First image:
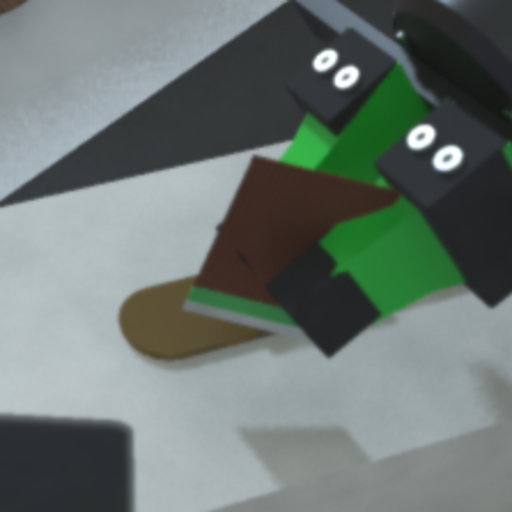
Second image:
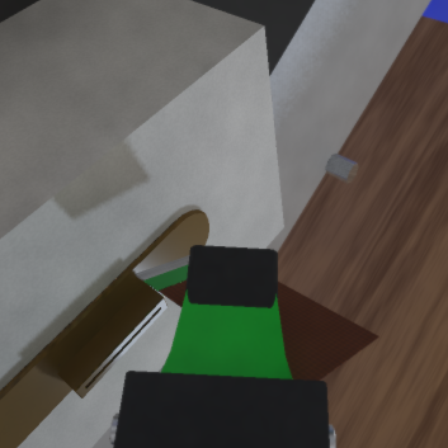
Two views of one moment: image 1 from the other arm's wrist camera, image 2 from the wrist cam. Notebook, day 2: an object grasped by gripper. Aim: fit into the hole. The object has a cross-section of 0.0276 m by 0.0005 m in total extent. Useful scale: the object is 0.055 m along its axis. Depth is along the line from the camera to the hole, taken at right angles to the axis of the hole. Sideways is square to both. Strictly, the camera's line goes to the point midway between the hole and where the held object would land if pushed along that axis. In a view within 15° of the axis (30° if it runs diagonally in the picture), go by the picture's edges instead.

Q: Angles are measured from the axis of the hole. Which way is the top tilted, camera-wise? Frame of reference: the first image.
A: Toward the camera.
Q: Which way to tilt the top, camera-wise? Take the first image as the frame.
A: Away from the camera.
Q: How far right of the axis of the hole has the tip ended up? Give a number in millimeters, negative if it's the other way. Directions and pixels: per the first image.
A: -8.1
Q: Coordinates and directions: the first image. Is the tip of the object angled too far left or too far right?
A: Too far left
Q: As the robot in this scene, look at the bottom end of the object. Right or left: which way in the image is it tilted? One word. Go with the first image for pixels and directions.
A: left
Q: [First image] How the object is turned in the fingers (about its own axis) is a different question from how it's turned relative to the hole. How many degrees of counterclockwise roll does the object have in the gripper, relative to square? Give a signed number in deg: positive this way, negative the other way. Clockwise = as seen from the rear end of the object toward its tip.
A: -30
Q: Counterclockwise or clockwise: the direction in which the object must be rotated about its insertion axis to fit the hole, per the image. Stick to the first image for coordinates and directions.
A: counterclockwise
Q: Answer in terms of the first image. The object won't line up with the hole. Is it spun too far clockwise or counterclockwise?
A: It's spun 31° too far clockwise.
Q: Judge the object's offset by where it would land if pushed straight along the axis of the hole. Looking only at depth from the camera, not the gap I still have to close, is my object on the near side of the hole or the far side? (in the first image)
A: It's on the near side.
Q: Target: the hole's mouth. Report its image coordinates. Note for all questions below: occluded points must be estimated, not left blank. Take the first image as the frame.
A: [297, 257]
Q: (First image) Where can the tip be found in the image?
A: [242, 323]
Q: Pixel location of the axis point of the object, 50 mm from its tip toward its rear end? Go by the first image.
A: [319, 189]
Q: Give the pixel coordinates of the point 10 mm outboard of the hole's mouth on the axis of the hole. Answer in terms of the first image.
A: [306, 226]
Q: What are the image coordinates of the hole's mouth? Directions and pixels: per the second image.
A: [124, 346]
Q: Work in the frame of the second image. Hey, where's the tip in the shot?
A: [177, 259]
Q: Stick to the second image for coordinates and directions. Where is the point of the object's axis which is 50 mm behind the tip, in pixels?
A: [326, 350]
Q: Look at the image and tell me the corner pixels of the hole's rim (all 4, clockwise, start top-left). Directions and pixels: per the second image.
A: [159, 308], [159, 310], [87, 387], [86, 386]
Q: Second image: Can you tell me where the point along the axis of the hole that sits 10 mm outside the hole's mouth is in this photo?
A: [149, 367]
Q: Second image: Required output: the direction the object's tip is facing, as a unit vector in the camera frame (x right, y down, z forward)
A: [-0.71, -0.26, 0.65]
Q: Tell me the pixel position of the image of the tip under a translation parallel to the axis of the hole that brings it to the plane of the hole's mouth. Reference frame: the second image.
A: [169, 254]
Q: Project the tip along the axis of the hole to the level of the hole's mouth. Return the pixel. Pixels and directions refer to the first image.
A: [239, 332]
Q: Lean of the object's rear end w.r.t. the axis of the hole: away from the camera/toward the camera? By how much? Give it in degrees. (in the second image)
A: Toward, 13°
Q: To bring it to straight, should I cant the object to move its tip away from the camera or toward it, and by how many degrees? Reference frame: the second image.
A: Tip toward the camera, 13°
